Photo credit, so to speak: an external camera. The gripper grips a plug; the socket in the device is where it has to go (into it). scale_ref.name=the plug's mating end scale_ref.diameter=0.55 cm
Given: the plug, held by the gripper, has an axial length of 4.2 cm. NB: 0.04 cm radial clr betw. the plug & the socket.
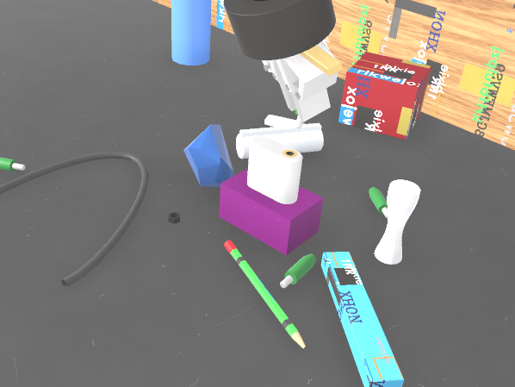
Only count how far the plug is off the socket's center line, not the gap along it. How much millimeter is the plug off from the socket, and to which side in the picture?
3.9 mm to the right

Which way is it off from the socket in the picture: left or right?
Right

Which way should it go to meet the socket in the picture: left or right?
Left
